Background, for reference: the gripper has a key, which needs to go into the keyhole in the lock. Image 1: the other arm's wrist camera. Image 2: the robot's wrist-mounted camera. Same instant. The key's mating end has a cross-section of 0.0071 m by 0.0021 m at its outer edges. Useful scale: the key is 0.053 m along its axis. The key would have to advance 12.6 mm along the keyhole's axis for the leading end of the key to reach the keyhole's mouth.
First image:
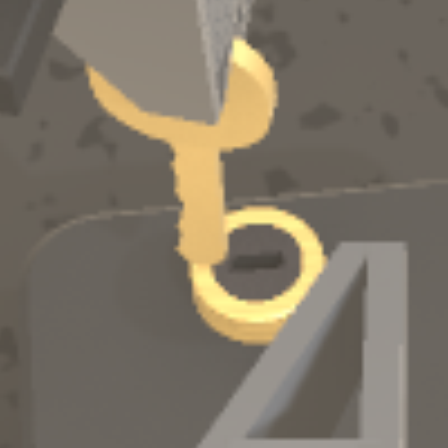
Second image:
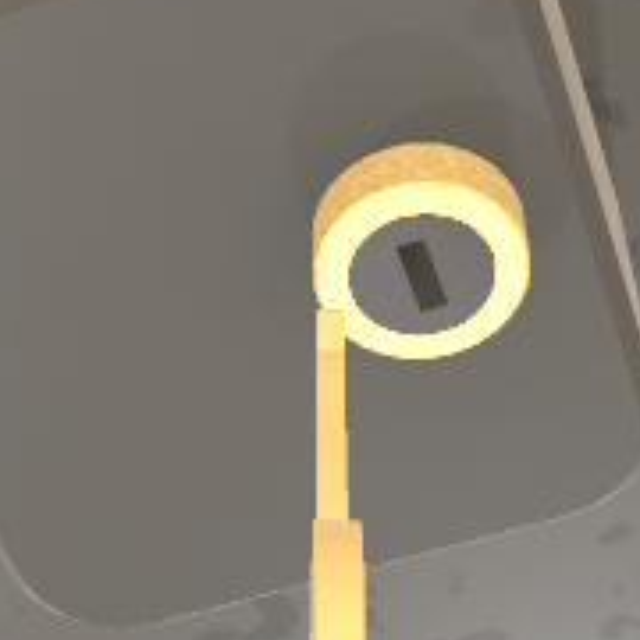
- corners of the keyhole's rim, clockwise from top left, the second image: [395, 246], [423, 238], [448, 304], [420, 312]
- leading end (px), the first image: [202, 259]

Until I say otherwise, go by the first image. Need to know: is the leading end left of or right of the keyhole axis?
left
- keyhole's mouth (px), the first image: [257, 262]
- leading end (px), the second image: [329, 318]
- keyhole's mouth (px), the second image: [422, 275]
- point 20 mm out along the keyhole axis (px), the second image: [436, 422]
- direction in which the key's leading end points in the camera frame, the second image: [0.02, -0.70, 0.72]
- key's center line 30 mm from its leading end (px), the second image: [333, 574]

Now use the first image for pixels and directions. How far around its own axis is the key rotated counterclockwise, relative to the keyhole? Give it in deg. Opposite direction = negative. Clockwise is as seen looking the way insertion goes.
-20

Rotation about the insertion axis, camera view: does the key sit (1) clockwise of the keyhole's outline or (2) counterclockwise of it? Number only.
1
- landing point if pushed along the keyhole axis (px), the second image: [325, 230]
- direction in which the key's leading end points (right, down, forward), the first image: [-0.03, 0.55, 0.83]
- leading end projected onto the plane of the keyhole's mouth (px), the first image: [207, 306]
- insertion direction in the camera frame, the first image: [-0.02, 0.57, 0.82]

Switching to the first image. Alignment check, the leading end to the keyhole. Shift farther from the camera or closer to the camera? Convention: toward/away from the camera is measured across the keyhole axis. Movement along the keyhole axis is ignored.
farther

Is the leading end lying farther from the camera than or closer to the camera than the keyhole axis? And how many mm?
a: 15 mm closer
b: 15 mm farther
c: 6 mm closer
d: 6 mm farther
c
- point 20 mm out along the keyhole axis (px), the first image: [250, 184]

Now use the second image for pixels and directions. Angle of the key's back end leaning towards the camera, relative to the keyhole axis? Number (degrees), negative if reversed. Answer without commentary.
0
